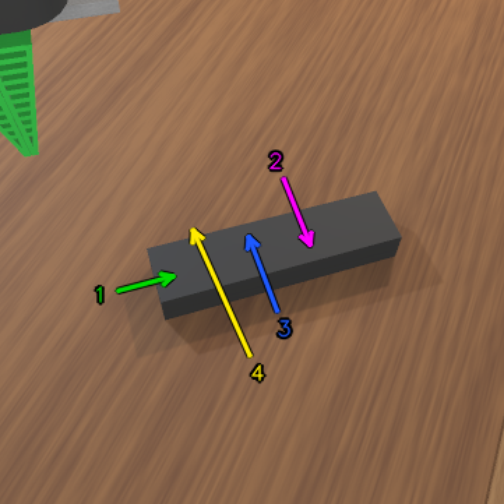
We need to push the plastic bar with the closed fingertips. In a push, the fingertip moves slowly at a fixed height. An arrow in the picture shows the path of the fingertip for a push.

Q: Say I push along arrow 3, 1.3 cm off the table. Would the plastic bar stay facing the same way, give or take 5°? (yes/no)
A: no
